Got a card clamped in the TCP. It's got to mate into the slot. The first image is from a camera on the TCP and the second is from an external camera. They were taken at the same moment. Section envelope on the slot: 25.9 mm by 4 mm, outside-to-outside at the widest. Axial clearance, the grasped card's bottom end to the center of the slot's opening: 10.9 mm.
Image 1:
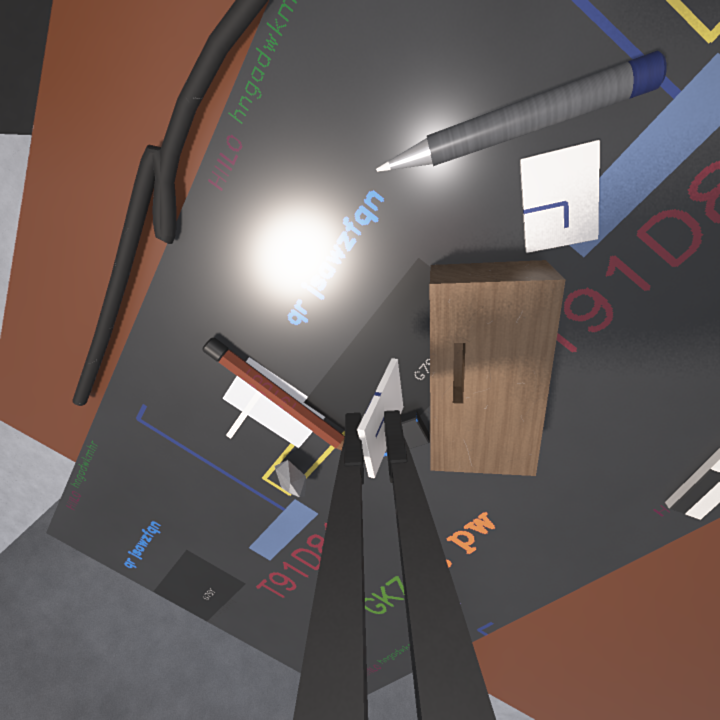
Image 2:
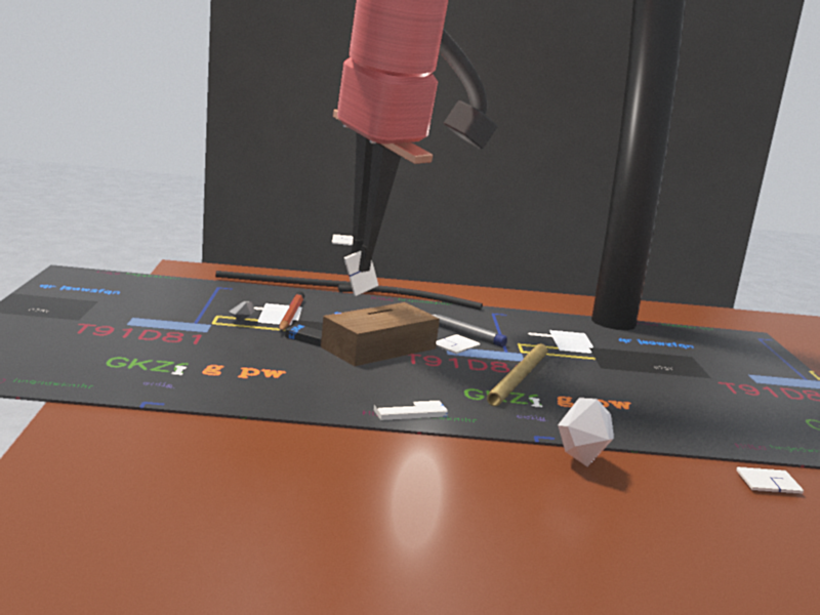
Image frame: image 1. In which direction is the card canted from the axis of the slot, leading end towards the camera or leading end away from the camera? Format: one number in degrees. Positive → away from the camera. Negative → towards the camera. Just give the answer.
-15

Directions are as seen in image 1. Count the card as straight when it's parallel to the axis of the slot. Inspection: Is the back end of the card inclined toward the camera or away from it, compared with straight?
The back end is inclined 15° away from the camera.

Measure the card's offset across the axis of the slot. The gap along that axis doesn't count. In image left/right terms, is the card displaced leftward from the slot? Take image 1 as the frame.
Yes

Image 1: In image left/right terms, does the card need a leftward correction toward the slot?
No

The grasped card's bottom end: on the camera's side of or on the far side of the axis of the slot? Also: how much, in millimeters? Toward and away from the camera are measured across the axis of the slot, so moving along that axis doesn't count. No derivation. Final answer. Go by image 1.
camera's side, 1 mm

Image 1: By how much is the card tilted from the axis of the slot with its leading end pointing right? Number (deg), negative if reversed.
13

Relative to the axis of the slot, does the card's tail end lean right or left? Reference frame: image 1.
left
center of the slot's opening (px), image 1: (458, 374)
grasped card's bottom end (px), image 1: (398, 383)
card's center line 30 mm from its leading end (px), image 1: (368, 450)
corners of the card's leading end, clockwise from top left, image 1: (391, 357), (397, 358), (403, 406), (398, 405)
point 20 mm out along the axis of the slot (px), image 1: (461, 403)
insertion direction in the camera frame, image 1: [0.17, -0.46, 0.87]
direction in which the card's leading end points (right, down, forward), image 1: [0.37, -0.65, 0.67]
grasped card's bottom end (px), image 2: (366, 290)
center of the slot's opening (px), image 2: (380, 311)
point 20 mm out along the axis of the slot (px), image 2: (382, 287)
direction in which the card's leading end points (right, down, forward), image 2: [0.24, 0.93, 0.28]
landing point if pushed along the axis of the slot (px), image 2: (365, 303)
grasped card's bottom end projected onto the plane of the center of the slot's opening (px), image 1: (400, 369)
